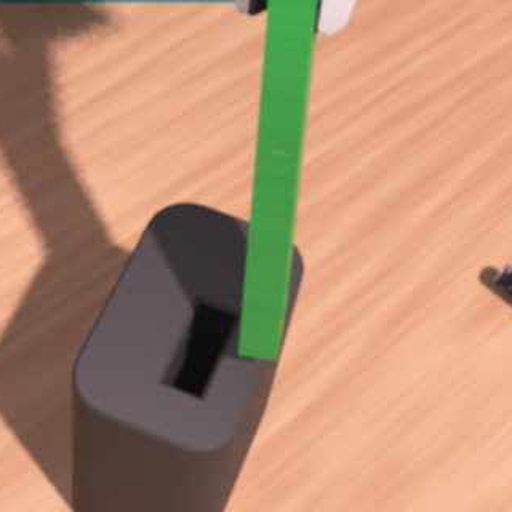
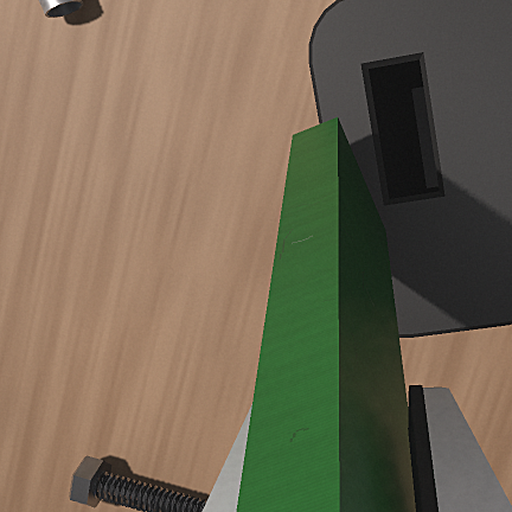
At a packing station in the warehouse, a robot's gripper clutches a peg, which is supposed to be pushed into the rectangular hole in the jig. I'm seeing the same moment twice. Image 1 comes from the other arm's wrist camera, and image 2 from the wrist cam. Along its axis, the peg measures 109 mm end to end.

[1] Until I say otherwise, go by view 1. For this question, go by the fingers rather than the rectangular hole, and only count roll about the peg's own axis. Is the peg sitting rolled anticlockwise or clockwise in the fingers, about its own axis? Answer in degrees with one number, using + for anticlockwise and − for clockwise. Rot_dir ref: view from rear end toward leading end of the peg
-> 21
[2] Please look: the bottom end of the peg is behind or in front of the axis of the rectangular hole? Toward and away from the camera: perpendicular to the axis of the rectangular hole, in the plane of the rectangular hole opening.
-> Behind
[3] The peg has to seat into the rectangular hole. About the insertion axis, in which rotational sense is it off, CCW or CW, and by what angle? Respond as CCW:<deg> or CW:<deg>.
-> CCW:11
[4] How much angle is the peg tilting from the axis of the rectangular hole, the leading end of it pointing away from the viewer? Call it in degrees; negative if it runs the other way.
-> -20
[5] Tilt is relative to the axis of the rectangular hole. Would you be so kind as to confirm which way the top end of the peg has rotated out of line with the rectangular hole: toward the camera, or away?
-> Away
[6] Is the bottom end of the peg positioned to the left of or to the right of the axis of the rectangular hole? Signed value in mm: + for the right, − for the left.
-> 12.6
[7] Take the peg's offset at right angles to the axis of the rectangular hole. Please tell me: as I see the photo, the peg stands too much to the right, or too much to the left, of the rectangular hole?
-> Too much to the right
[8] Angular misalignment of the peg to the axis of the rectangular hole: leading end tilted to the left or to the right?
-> Right
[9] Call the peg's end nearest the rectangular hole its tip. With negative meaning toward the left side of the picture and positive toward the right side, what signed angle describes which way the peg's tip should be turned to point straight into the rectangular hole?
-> -6°
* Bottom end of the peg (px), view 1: (263, 326)
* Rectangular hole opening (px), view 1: (200, 346)
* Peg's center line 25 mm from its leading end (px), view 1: (272, 232)
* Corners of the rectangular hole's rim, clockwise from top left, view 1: (200, 299), (237, 313), (200, 395), (161, 380)
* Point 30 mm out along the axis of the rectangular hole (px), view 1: (213, 272)
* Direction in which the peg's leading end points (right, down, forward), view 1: [-0.02, 0.83, 0.56]
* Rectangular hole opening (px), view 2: (403, 130)
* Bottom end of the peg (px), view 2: (340, 184)
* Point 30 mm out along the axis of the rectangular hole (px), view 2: (371, 125)
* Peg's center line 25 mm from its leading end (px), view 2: (341, 237)
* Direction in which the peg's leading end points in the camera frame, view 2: [-0.08, -0.48, 0.87]
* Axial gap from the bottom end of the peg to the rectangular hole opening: 5.4 mm
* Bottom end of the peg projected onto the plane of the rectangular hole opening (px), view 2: (347, 183)
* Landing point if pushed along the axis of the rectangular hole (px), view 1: (260, 338)
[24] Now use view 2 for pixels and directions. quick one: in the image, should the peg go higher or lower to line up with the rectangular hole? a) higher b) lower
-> a
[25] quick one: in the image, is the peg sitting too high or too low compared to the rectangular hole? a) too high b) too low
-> b
